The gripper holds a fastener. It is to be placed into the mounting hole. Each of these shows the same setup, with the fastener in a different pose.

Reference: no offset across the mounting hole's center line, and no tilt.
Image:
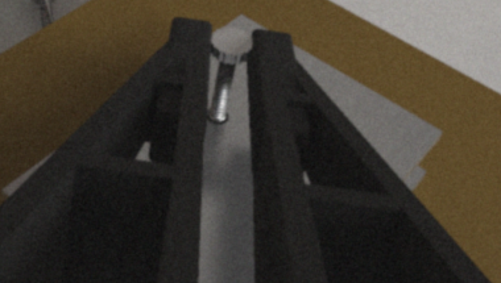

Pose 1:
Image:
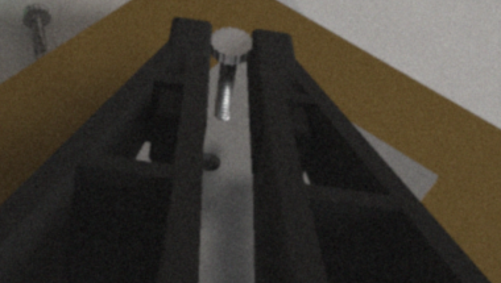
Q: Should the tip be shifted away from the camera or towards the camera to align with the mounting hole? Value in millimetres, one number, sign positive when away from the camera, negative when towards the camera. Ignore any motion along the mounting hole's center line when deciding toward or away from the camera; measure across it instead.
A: -7.2
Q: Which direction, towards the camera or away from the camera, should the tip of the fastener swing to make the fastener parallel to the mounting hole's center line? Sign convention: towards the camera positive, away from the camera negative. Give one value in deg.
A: 0
